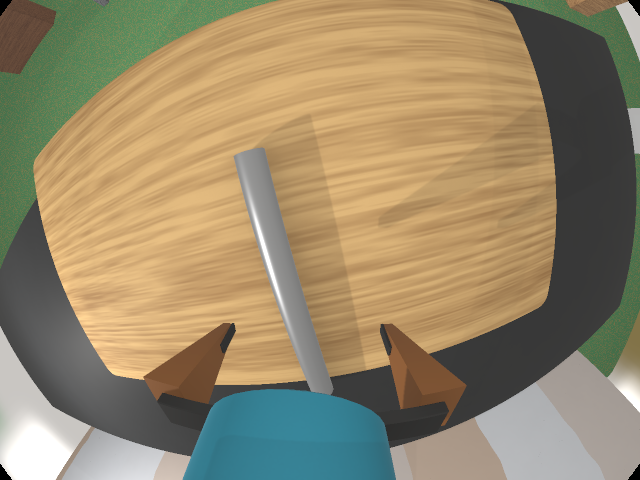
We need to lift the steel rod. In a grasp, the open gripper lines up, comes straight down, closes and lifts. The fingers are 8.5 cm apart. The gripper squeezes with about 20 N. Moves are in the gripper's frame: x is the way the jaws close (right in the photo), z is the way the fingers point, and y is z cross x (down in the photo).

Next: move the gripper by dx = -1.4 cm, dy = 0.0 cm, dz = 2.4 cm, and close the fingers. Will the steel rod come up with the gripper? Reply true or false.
false
